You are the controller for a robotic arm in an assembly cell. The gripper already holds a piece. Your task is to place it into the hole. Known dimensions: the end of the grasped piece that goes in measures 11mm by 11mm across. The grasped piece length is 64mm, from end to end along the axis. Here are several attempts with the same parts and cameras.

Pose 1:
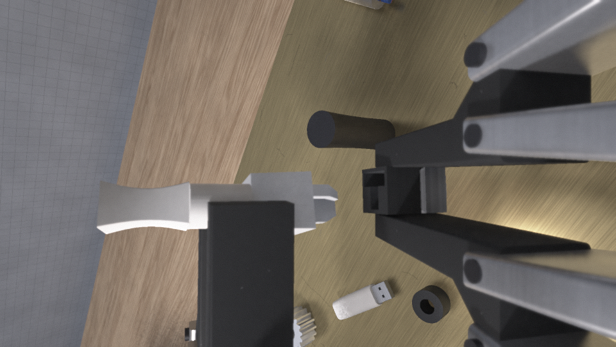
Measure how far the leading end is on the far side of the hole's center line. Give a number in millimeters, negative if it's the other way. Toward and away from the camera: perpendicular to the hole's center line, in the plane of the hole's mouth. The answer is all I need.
6.7
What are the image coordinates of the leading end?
[333, 205]
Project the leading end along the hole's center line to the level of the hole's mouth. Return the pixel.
[363, 204]
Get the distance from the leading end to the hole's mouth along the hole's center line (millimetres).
11.1

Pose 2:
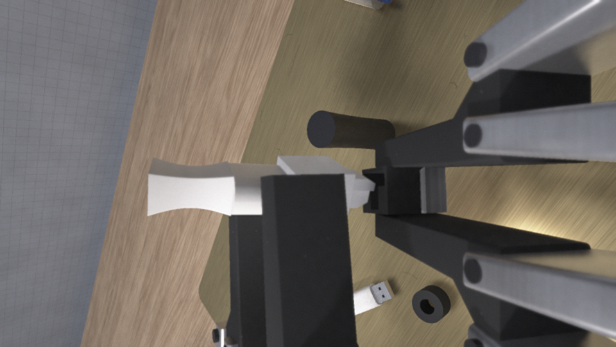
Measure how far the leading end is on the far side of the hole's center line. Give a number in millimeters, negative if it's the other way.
3.4
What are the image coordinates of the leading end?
[367, 190]
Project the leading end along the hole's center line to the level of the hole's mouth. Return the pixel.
[368, 190]
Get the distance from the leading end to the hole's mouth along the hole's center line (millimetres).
0.3

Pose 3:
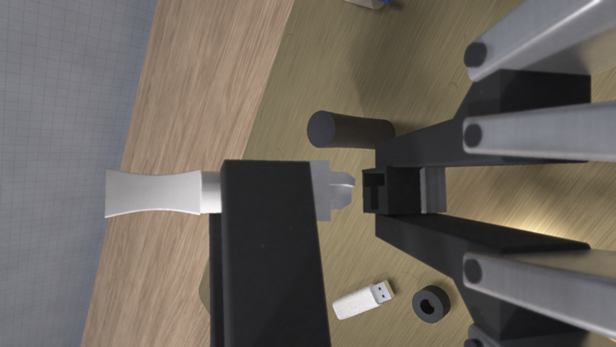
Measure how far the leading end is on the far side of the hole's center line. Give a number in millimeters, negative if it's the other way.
0.1
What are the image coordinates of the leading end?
[349, 190]
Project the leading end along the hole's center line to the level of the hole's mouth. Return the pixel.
[373, 190]
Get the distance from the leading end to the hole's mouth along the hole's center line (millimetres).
8.7

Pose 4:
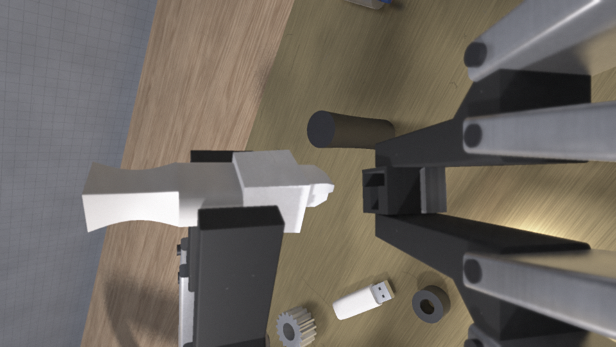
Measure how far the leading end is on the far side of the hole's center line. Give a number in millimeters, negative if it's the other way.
5.2
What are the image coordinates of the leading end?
[327, 188]
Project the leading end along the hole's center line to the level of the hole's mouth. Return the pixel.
[365, 188]
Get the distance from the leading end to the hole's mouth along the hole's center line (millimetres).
13.8

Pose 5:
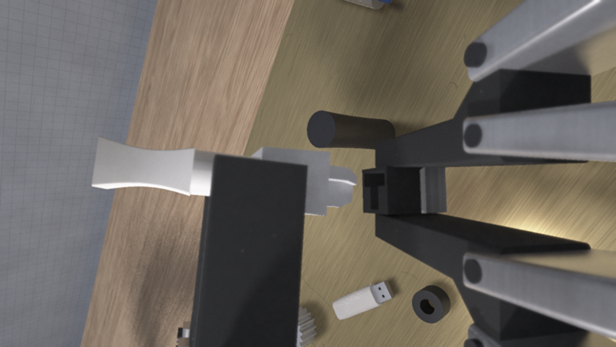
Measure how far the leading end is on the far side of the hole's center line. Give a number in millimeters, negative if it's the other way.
-4.4
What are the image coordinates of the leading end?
[351, 189]
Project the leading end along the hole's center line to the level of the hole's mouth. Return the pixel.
[381, 189]
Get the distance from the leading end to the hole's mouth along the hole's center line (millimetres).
10.6

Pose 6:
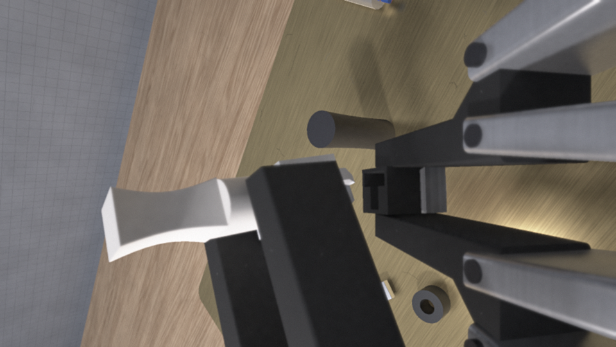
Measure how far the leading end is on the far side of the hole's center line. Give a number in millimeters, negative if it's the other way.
0.0
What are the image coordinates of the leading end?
[348, 190]
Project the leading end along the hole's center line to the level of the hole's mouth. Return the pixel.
[374, 189]
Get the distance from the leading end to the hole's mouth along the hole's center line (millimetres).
9.2

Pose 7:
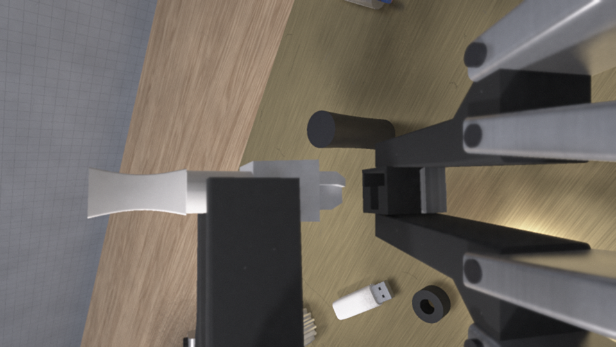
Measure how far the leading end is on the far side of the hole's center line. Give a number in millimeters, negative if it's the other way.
0.0
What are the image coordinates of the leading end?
[340, 190]
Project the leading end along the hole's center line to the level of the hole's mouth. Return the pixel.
[374, 190]
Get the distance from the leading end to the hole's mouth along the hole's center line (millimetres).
11.9

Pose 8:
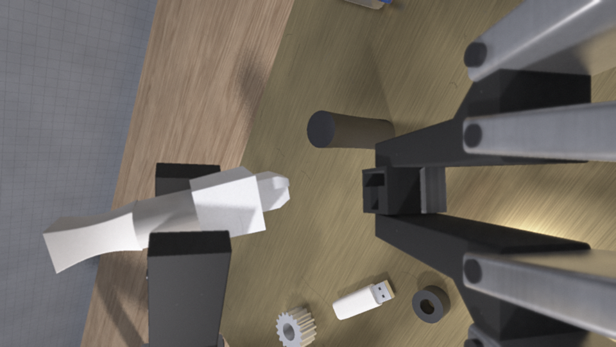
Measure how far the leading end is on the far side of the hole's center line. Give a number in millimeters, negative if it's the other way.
12.9
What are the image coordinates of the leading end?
[286, 187]
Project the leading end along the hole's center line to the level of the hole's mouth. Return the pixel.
[354, 187]
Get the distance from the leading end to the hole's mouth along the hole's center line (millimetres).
24.8
